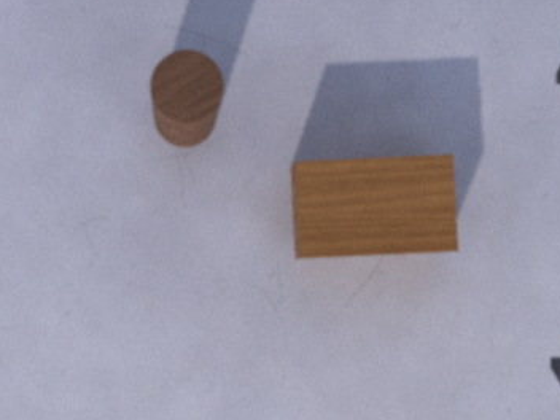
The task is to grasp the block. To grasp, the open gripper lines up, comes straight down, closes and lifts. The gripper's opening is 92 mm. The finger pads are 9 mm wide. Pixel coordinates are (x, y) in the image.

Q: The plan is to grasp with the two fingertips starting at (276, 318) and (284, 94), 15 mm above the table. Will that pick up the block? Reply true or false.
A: false
